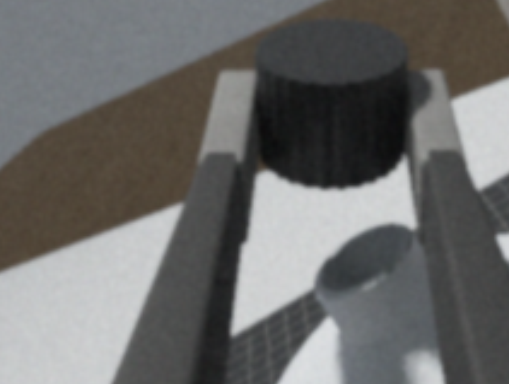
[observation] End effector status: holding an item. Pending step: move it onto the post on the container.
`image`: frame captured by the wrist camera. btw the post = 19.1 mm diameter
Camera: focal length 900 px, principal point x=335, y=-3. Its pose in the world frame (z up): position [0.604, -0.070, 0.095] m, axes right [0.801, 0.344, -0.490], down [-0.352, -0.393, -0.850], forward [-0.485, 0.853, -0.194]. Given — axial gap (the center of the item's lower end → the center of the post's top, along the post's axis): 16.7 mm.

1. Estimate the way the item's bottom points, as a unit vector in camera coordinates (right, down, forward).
[0.01, 0.93, 0.38]
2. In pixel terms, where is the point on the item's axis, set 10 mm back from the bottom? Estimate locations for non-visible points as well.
x=331, y=97
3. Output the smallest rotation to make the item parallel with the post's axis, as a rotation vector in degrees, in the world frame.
[3, -30, 0]
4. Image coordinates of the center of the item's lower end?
x=332, y=148
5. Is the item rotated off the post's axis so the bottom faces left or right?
left
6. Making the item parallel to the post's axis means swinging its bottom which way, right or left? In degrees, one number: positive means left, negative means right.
-25.7
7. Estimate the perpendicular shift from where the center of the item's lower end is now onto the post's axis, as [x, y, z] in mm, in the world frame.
[-0.4, -8.4, 0.0]
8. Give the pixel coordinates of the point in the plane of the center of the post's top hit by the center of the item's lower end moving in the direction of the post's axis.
x=379, y=226
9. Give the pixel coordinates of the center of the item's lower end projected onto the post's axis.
x=312, y=177
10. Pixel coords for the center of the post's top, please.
x=361, y=258
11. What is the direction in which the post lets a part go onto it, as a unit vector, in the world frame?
[0.00, 0.00, -1.00]
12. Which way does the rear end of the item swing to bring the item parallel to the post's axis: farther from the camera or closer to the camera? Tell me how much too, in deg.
16.8° farther
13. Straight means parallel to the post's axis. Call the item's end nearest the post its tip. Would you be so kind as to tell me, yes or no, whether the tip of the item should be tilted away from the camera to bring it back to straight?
No
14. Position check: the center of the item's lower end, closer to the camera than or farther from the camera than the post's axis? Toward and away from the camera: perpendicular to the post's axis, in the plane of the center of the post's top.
farther
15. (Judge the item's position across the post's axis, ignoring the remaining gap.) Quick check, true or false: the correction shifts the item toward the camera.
True
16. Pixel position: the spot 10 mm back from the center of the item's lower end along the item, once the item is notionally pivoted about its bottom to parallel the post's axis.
x=303, y=100
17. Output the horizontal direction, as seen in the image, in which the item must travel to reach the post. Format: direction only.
left
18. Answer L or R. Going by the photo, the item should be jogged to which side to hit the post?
L
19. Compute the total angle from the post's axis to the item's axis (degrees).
30.4
